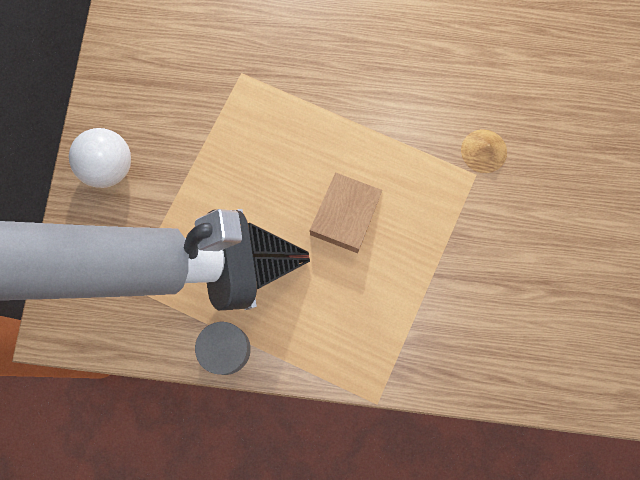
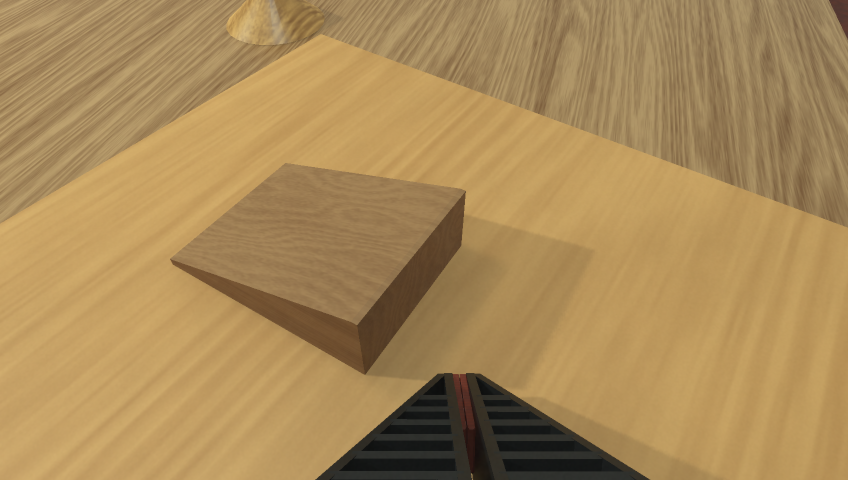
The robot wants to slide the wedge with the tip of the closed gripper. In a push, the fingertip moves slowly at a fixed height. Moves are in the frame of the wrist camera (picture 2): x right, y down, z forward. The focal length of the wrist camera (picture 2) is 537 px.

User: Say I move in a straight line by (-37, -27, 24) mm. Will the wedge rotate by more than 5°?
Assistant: Yes
